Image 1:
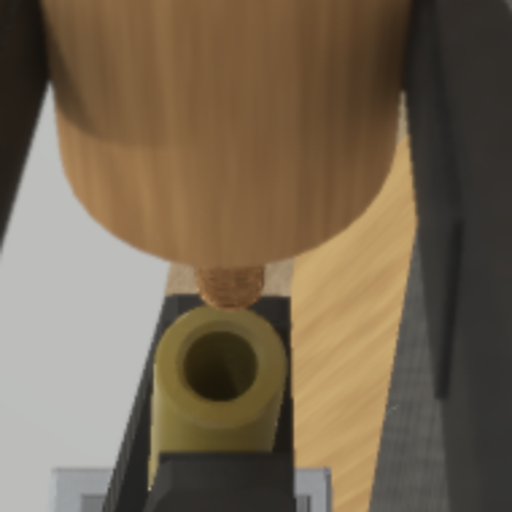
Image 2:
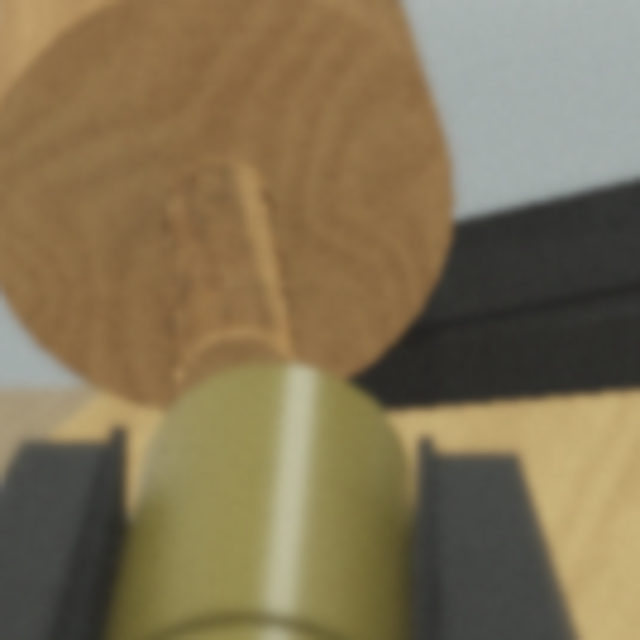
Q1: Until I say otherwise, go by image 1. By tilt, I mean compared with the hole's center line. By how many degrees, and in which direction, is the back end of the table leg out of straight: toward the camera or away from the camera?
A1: 6°, away from the camera
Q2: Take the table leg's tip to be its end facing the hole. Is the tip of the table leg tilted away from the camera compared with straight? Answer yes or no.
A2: no
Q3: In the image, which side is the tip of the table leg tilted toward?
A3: Right
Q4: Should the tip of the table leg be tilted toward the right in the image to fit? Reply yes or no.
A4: no
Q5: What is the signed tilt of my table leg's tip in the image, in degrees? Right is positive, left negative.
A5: 4°
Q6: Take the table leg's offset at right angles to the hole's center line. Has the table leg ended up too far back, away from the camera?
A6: Yes
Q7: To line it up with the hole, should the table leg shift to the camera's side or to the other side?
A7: the camera's side
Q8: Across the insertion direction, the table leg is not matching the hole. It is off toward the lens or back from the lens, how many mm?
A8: Back from the lens, 2.3 mm.
